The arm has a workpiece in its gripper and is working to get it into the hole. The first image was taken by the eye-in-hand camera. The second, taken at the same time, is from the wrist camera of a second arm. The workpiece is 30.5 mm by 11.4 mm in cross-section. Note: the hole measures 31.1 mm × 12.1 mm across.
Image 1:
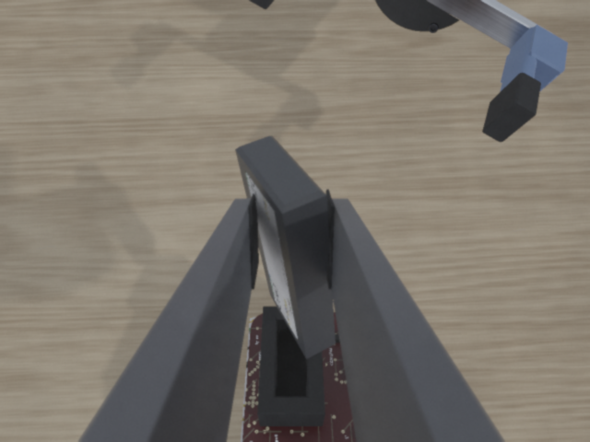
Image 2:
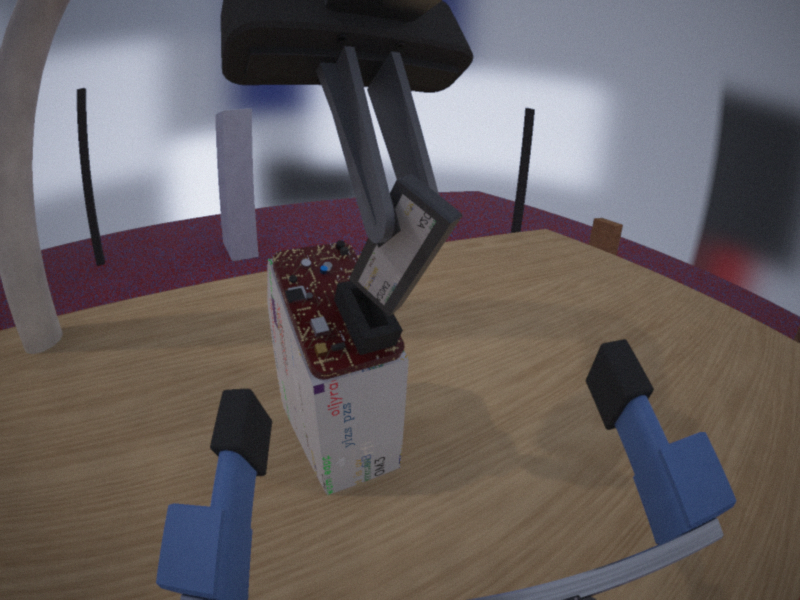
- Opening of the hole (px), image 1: [291, 354]
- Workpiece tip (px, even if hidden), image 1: [301, 319]
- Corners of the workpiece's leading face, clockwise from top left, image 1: [274, 297], [295, 288], [330, 344], [308, 356]
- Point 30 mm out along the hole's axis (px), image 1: [291, 319]
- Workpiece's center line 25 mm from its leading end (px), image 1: [294, 278]
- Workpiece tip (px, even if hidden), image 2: [374, 294]
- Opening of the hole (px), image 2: [369, 305]
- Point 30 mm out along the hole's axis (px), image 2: [380, 270]
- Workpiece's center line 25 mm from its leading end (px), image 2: [391, 264]
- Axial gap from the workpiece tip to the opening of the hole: 18.2 mm
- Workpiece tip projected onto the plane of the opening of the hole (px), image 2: [367, 314]
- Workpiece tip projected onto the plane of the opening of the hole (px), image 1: [300, 340]

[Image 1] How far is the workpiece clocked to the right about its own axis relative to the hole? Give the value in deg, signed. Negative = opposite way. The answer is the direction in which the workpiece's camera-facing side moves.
+27

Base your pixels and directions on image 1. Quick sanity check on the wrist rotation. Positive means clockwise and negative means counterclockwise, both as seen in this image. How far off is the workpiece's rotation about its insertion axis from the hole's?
-27°

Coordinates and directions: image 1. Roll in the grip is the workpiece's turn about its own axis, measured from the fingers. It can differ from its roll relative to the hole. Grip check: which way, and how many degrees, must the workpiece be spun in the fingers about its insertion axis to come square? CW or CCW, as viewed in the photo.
CW 26°

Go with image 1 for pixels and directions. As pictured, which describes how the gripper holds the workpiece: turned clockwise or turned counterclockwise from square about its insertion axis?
It's held turned counterclockwise from square.

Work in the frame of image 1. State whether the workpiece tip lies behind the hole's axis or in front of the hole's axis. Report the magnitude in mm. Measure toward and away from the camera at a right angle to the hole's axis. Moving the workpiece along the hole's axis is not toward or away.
Behind, 6.0 mm

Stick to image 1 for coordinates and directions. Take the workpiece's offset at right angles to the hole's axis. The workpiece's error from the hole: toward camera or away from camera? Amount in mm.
Away from camera, 6.0 mm.

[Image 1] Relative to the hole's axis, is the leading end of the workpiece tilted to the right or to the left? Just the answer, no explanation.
Right

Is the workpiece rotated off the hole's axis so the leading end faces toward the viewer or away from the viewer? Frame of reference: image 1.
Toward

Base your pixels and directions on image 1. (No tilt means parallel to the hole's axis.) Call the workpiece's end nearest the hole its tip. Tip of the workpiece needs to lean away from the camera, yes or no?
Yes
